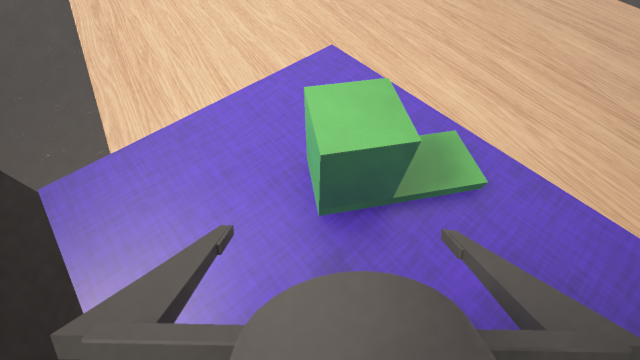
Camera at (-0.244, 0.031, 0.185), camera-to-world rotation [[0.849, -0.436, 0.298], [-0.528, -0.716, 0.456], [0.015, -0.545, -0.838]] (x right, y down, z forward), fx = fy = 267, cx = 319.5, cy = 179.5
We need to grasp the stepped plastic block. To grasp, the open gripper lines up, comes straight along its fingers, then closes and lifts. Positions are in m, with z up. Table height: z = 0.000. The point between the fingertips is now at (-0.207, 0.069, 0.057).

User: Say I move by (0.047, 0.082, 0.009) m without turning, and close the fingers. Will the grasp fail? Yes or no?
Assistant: No

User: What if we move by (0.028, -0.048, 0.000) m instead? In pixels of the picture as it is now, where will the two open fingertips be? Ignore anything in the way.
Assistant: (331, 283) and (561, 288)

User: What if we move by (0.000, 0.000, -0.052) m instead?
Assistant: (253, 259) and (410, 262)

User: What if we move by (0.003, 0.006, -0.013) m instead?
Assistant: (241, 228) and (428, 231)

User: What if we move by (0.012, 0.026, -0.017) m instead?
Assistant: (242, 197) and (412, 201)
